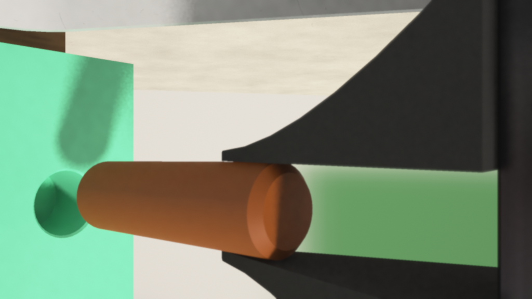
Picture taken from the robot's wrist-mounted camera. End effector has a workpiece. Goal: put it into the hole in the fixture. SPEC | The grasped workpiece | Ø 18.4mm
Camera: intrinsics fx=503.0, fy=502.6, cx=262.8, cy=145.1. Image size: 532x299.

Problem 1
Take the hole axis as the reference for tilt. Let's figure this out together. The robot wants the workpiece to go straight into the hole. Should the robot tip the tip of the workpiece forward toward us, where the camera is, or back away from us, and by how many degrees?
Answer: Forward toward us, 6 degrees.

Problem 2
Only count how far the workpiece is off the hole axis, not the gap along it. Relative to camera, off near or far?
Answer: Near

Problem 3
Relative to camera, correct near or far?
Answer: Far

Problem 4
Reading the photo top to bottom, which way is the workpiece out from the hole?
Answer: Toward the top
